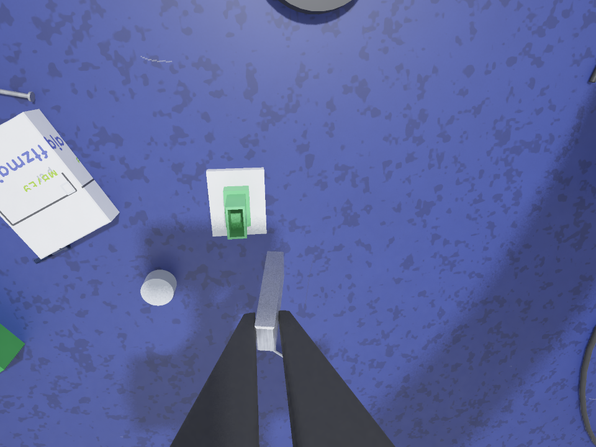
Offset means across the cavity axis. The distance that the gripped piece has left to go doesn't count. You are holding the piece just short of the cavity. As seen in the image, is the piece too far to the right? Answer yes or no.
Yes
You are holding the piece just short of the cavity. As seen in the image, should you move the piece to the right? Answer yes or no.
No
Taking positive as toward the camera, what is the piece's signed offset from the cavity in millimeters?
-1.1 mm
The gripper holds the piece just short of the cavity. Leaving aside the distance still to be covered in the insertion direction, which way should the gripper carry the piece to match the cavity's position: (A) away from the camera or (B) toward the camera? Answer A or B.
B
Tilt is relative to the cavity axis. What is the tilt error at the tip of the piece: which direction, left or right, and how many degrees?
Right, 10°
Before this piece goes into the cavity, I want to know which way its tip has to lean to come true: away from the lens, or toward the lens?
Away from the lens
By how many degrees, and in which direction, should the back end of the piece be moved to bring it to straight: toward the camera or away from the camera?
18°, toward the camera
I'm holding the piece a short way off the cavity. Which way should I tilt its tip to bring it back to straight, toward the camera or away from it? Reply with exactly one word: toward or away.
away
